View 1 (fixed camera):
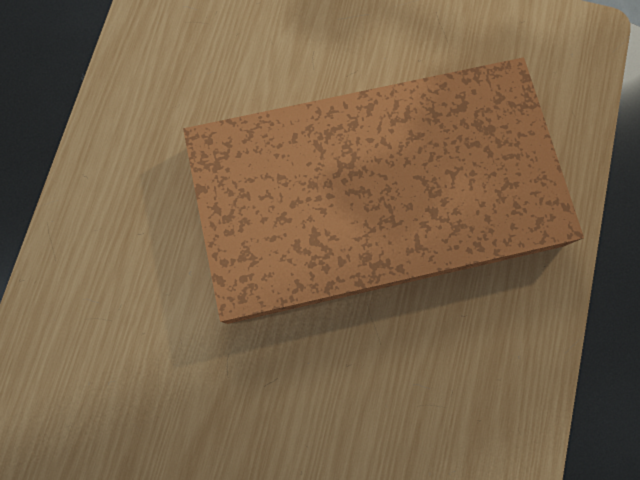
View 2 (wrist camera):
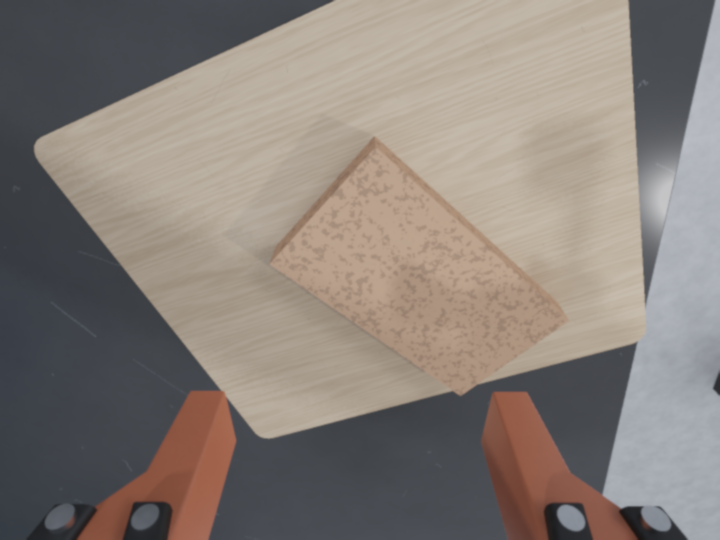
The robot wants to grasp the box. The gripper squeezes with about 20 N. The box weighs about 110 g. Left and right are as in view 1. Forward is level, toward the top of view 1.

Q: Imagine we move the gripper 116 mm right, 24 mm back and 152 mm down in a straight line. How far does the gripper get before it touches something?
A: All the way
